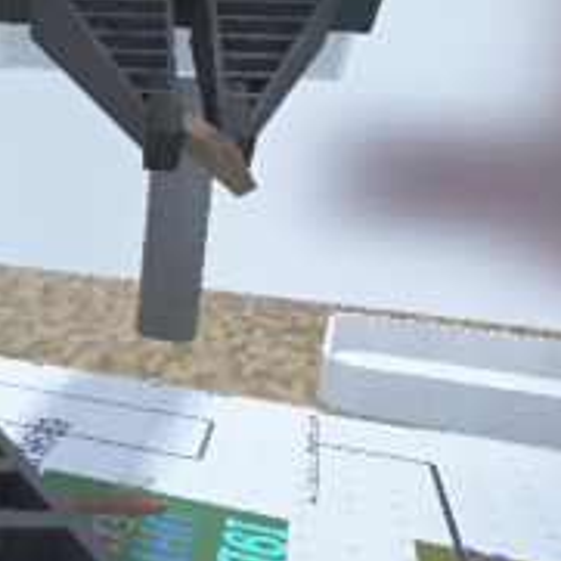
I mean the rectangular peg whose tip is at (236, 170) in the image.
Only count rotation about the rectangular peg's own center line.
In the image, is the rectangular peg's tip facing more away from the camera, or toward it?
Toward

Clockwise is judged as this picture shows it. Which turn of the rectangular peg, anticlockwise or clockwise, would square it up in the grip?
Clockwise

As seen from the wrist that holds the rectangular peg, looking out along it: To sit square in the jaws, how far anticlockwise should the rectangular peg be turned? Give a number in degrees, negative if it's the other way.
31
